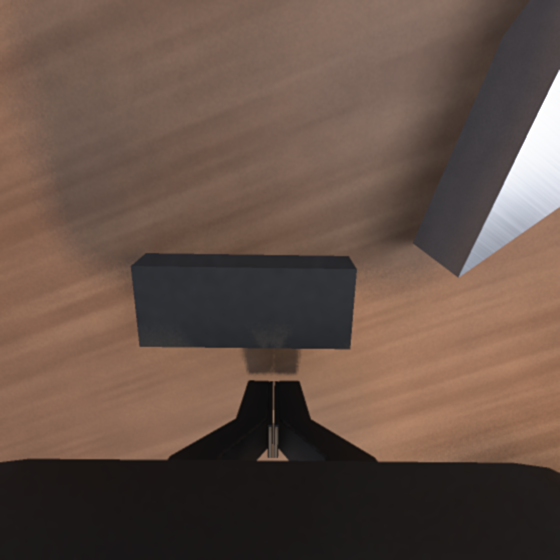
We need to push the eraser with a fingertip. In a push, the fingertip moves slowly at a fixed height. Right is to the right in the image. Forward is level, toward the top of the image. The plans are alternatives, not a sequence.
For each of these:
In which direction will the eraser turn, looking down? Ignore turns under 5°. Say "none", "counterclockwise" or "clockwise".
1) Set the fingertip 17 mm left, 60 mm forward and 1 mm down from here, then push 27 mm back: counterclockwise
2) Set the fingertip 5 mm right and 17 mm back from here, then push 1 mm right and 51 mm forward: counterclockwise
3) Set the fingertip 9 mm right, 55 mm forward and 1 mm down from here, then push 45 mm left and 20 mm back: counterclockwise
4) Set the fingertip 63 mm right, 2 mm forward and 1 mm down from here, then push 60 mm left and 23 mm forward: none
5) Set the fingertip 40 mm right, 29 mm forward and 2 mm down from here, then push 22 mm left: none
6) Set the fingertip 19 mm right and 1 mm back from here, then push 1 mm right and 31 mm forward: counterclockwise
